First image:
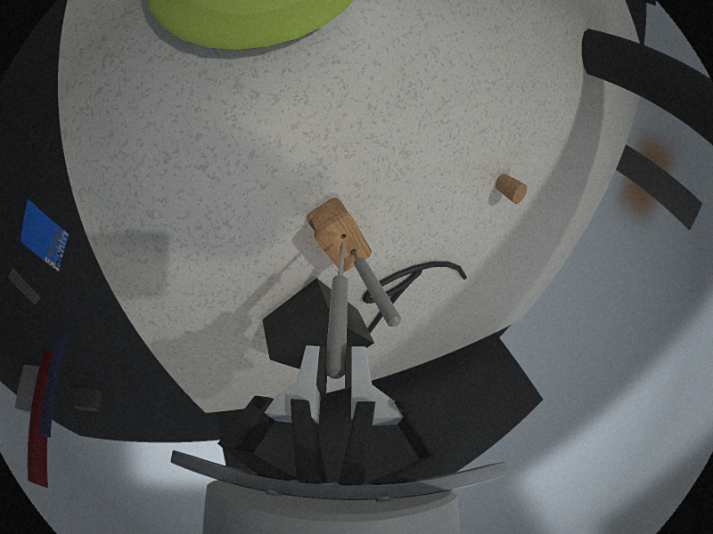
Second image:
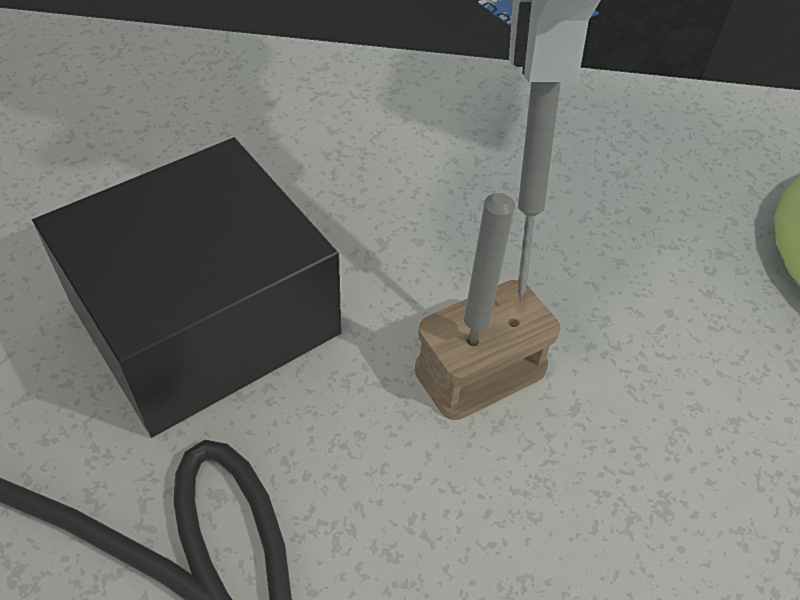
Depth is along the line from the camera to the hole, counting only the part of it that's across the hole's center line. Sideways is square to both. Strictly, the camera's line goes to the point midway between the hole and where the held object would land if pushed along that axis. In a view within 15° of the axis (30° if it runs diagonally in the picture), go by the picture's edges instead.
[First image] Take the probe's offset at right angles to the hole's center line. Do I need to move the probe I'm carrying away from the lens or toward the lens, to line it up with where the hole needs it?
I need to move it away from the lens.

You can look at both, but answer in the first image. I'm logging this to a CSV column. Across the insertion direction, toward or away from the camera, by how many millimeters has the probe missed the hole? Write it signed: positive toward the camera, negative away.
3

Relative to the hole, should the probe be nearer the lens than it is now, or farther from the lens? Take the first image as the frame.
Farther

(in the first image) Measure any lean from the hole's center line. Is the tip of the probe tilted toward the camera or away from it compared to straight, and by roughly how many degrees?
Away from the camera, 9.1°

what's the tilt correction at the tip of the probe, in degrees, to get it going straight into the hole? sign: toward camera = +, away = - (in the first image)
+9.1°

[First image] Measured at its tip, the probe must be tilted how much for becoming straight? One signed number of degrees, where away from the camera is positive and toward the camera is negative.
-9.1°

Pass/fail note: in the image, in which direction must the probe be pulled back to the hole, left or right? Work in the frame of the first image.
Right

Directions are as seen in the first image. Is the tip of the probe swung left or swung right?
It's swung right.

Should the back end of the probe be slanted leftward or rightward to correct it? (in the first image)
It should be slanted rightward.

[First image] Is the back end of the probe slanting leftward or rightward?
It slants leftward.
